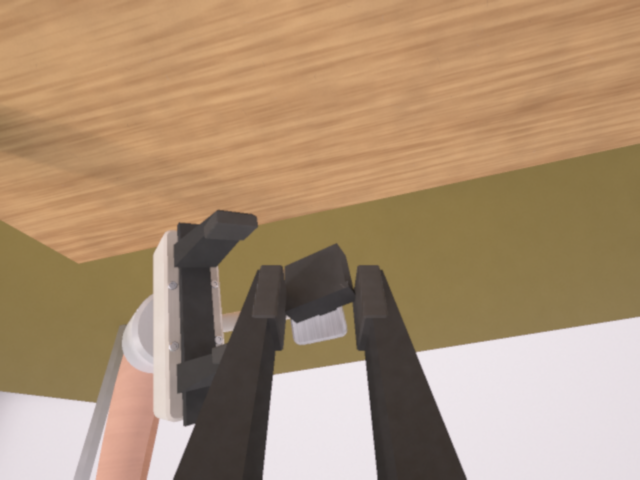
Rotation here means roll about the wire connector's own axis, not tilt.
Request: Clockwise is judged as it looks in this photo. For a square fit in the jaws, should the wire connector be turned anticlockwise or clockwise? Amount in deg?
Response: 28° clockwise

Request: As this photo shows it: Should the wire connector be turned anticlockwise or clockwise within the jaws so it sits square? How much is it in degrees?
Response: 28° clockwise
